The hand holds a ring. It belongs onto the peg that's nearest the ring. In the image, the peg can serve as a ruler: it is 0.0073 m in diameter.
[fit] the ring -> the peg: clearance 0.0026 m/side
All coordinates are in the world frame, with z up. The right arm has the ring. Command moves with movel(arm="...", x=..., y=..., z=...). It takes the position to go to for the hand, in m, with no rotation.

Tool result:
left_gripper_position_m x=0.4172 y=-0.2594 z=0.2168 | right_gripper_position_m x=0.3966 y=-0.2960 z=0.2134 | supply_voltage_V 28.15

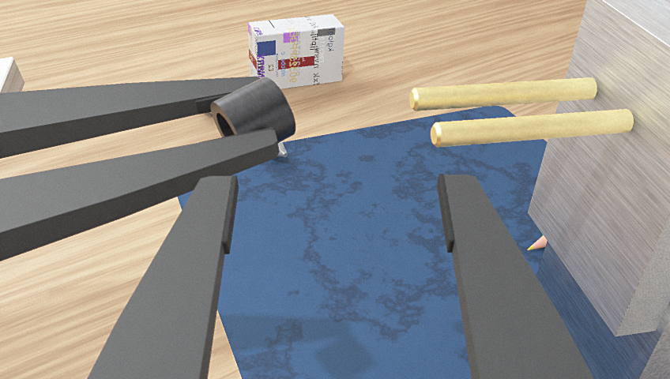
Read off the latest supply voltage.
28.15 V
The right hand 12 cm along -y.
movel(arm="right", x=0.3966, y=-0.4160, z=0.2134)
